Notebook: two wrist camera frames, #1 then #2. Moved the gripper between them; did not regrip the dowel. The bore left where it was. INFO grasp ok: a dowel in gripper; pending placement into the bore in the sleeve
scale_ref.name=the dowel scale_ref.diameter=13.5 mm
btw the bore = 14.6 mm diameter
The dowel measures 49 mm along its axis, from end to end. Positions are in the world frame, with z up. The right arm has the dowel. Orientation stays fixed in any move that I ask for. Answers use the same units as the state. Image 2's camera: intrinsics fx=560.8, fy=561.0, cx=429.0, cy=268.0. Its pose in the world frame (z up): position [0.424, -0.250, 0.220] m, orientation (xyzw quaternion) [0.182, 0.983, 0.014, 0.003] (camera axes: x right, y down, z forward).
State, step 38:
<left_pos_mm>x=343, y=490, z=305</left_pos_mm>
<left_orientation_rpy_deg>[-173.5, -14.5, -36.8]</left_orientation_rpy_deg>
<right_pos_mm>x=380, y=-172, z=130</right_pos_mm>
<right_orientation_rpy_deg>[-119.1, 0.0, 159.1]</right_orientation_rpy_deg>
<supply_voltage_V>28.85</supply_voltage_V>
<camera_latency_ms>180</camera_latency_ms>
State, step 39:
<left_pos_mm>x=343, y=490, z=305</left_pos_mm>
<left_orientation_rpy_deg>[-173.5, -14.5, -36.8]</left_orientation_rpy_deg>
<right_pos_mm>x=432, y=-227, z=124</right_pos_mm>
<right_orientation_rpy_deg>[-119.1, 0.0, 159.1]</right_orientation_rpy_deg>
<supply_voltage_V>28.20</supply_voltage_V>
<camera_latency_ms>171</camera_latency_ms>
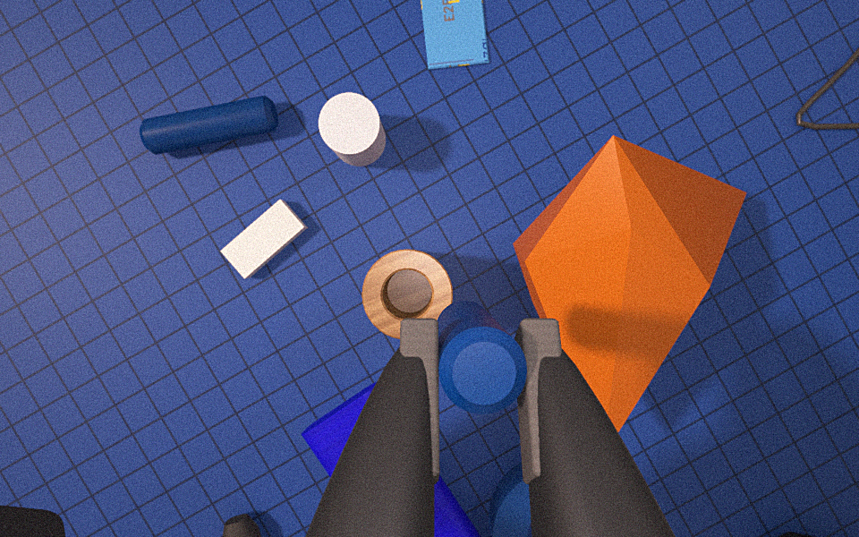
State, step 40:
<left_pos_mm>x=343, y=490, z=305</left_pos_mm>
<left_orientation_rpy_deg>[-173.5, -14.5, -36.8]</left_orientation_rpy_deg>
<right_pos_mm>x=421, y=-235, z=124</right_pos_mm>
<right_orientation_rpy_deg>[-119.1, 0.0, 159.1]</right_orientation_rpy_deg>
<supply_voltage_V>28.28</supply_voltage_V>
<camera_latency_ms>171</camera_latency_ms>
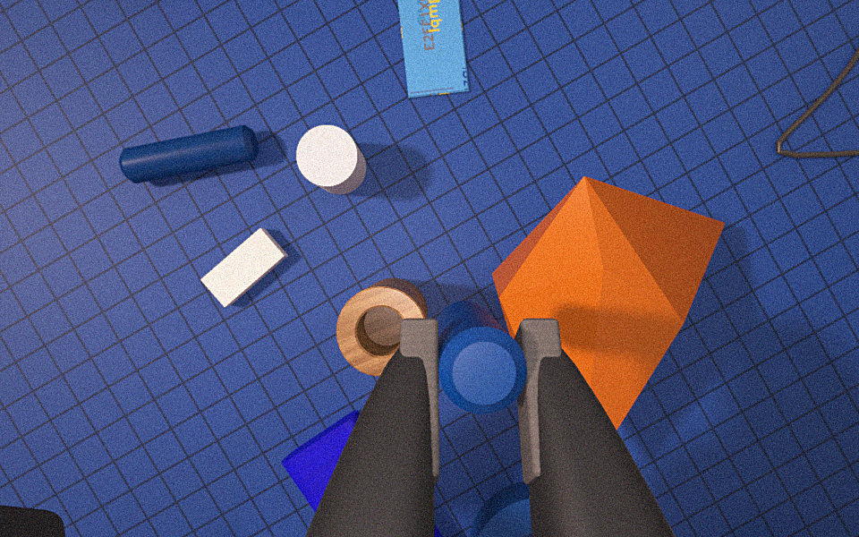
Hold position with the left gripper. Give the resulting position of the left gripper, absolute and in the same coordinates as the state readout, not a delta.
x=343, y=490, z=305
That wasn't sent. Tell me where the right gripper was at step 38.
x=380, y=-172, z=130
